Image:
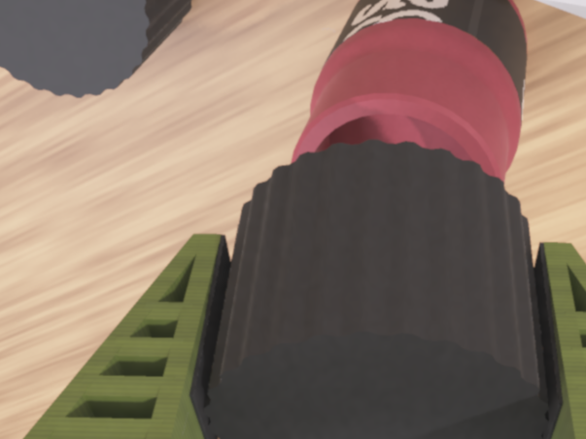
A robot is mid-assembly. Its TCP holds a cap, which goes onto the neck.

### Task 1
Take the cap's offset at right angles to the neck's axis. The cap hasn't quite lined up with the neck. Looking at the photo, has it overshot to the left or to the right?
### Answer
It has overshot to the right.
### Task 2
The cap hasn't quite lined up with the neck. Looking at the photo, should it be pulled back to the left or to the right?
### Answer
It should be pulled back to the left.
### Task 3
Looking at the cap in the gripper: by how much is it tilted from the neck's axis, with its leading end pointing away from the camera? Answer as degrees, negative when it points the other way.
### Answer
-11.5
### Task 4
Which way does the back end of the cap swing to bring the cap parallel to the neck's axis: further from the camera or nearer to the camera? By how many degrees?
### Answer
11.5° nearer
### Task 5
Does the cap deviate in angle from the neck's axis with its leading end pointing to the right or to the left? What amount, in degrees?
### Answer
10.6° left
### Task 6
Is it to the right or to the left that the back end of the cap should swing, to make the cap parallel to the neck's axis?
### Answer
left
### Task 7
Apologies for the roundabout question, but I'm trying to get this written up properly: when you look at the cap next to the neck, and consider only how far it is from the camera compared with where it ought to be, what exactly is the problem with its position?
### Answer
It's too close to the camera
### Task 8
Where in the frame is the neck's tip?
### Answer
(394, 192)
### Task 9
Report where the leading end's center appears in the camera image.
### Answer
(384, 245)
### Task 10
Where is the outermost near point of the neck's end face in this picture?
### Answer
(419, 104)
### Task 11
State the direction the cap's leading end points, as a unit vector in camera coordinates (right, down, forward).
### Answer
[0.01, -0.76, 0.65]
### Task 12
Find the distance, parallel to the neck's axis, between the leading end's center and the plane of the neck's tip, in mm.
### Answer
23.7 mm
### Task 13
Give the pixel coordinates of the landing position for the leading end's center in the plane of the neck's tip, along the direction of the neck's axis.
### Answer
(406, 166)
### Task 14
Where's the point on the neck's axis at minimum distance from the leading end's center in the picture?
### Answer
(370, 273)
